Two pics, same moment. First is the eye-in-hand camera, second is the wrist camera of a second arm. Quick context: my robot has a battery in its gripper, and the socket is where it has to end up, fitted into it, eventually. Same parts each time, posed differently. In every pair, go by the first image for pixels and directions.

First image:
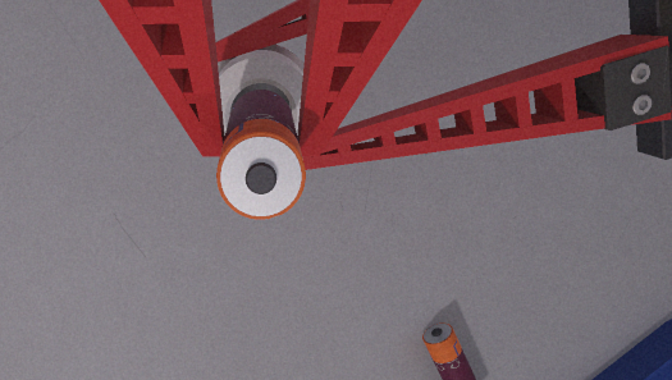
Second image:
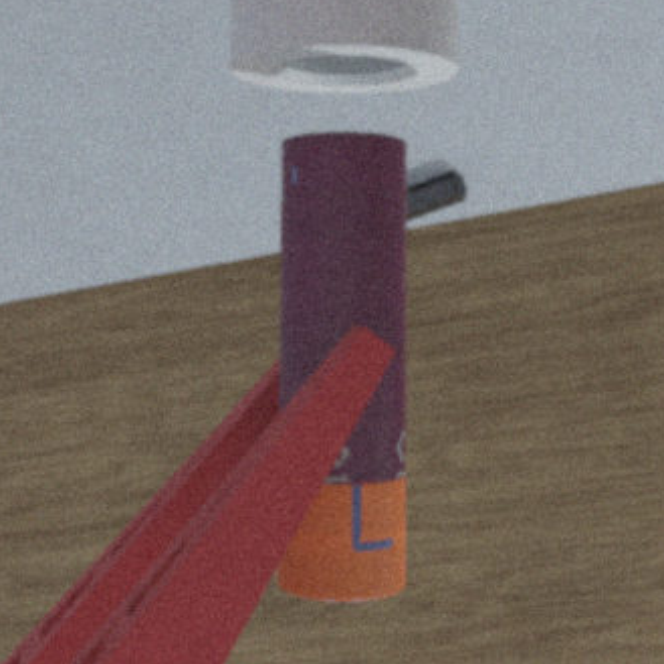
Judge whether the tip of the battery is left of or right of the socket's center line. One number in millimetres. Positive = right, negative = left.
0.0
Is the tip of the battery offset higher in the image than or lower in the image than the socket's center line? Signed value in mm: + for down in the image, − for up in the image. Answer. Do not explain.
0.0
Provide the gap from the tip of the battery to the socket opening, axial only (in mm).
7.9 mm

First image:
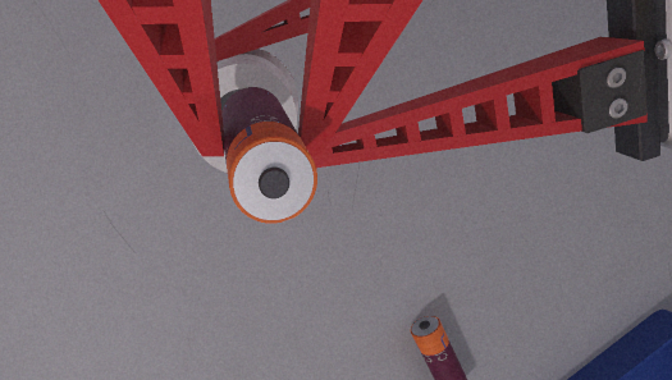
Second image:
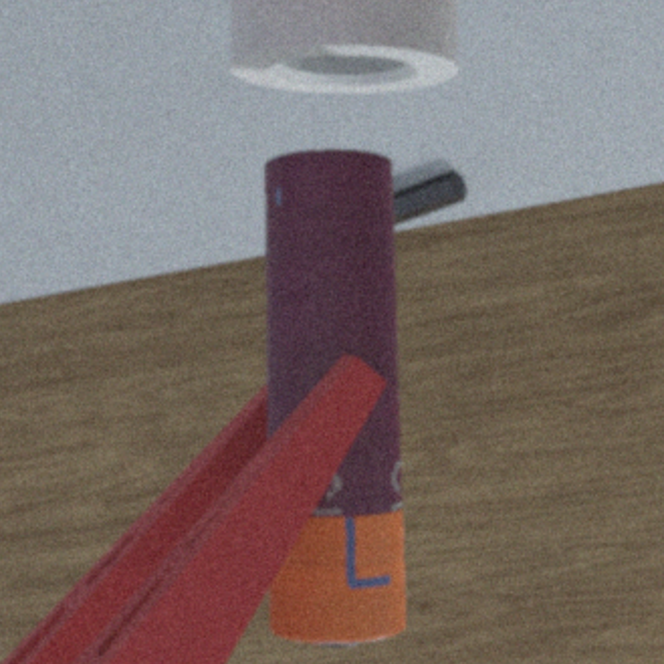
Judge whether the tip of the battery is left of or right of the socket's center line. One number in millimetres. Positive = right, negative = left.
2.6
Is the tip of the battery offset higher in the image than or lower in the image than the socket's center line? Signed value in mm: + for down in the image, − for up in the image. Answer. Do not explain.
-2.5
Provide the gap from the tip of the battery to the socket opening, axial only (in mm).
10.8 mm

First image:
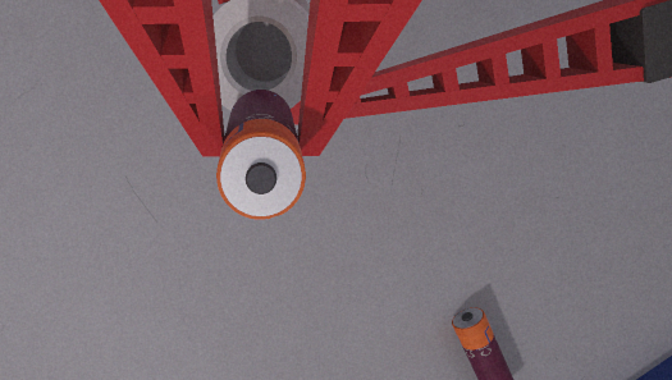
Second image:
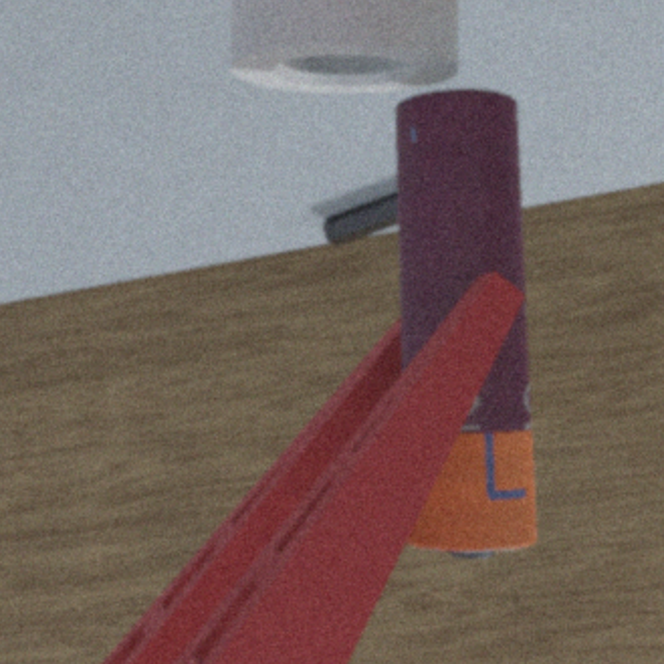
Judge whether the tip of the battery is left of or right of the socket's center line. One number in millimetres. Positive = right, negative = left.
1.0
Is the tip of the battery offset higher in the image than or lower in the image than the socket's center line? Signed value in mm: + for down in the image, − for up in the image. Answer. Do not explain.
13.4
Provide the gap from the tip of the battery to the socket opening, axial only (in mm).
3.1 mm

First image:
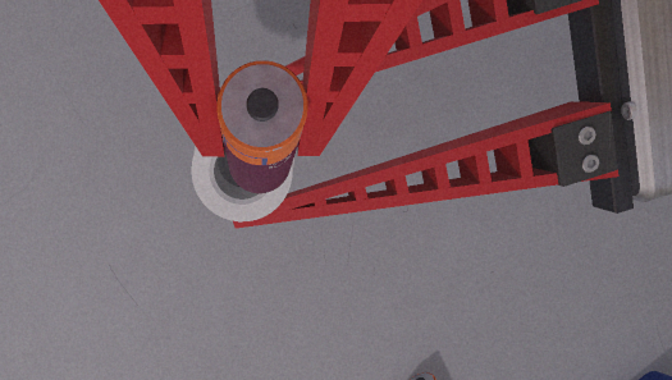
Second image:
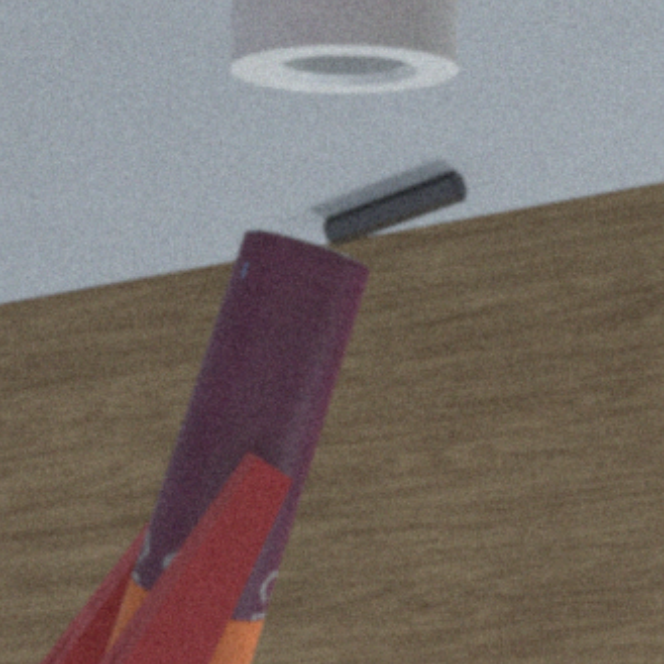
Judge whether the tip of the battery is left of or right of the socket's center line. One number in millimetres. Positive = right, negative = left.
4.6
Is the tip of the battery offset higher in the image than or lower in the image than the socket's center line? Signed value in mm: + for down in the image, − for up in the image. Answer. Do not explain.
-5.3
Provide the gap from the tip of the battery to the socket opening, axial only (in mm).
20.8 mm

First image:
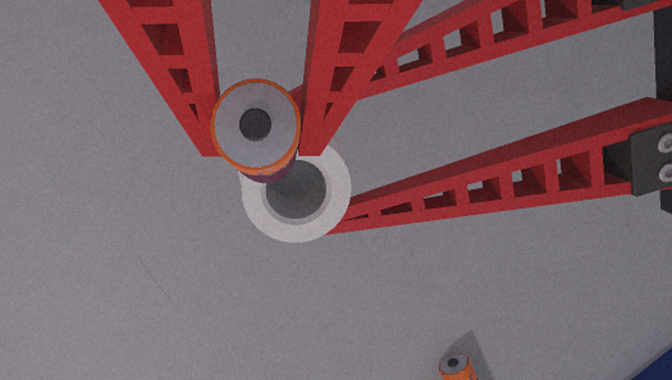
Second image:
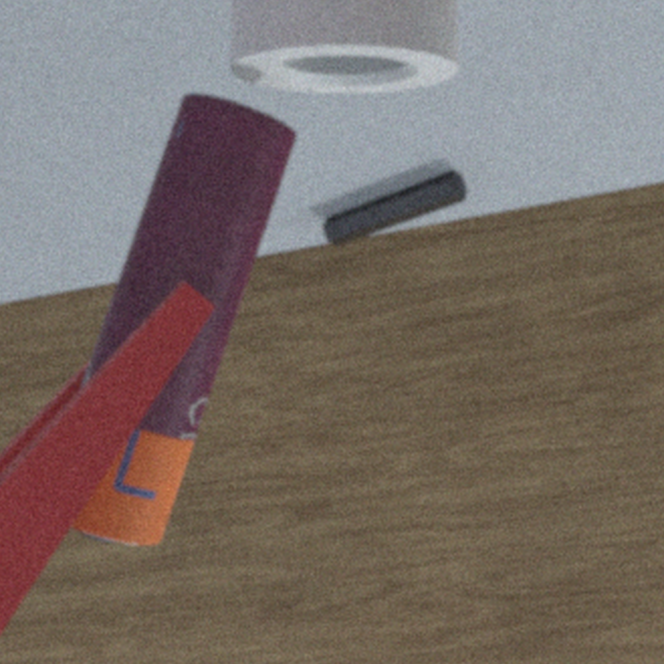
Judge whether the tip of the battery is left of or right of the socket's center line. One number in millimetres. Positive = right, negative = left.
-7.6
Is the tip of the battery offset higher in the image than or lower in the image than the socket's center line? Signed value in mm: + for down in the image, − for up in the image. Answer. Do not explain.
-10.5
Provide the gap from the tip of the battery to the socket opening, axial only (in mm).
4.3 mm
